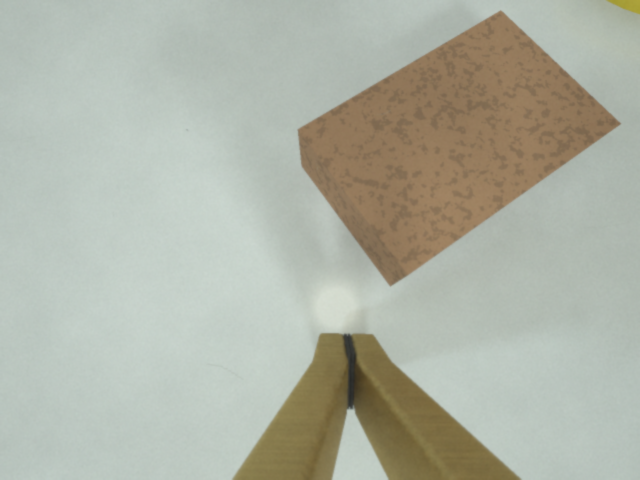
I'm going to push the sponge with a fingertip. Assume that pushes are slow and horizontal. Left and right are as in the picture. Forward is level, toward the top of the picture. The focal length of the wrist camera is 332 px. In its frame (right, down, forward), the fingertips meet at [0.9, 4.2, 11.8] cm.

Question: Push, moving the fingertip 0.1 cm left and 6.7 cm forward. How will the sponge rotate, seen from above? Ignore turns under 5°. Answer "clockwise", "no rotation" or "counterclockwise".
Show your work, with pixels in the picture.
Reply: The push goes from [346, 358] to [341, 184].
In the picture, it goes mostly up.
The center of mass is at [446, 147]. Projected to the push's height, it's at [441, 153].
The push's line passes left of the center of mass.
Pushing up, left of the center of mass, turns it clockwise.
Answer: clockwise
